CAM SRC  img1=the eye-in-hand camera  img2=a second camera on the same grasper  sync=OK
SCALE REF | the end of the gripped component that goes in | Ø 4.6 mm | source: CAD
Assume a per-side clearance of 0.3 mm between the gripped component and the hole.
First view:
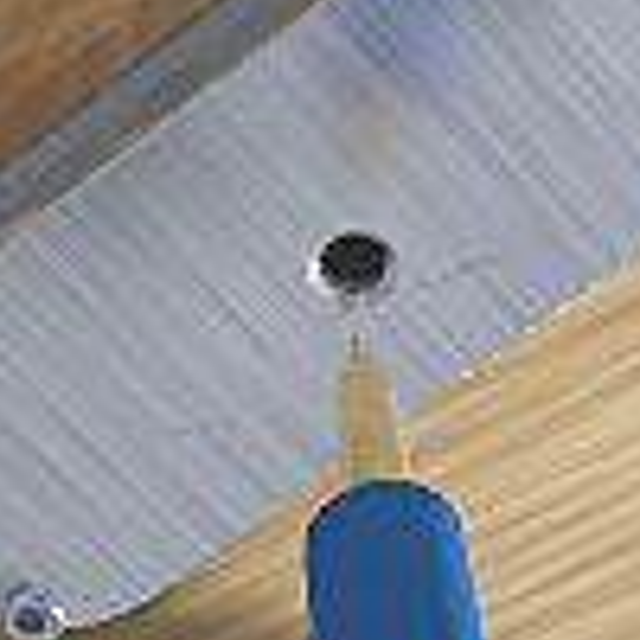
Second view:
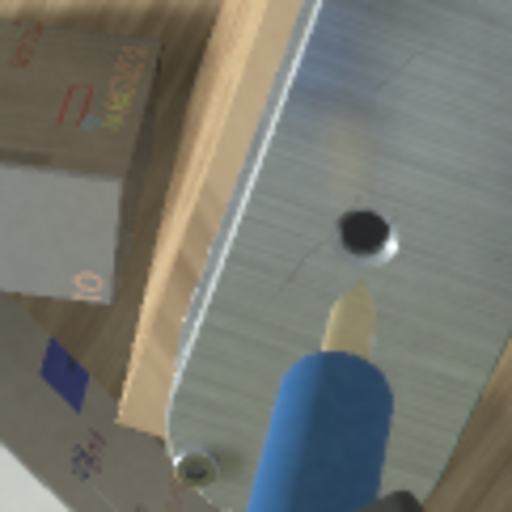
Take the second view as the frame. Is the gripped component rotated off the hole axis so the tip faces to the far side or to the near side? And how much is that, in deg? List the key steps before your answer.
If it were straight, the gripped component would be seen about 28° from end-on
It's seen about 29° from end-on
Its tail end leans 29 - 28 = 1° to the far side, so its tip points to the near side
So: 1° to the near side
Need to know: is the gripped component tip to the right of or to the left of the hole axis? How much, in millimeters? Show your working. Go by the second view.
Tip at [361, 282], hole at [364, 237]
Gap along the axis ≈ 9.7 mm
Pushed straight in, it lands at [362, 238]
Its miss has a component of 2.0 px left
Scale that way ≈ 9.68 px/mm
Offset = 2.0 / 9.68 = 0.2 mm
So: 0.2 mm left
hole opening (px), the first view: [352, 270]
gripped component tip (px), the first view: [355, 341]
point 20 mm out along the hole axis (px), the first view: [351, 424]
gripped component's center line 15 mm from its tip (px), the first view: [374, 473]
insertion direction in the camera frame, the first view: [-0.03, -0.37, 0.93]
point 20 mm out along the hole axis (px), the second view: [363, 333]
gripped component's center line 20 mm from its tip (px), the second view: [338, 388]
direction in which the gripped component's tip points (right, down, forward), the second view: [0.15, -0.55, 0.82]
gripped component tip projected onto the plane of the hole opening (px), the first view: [355, 270]
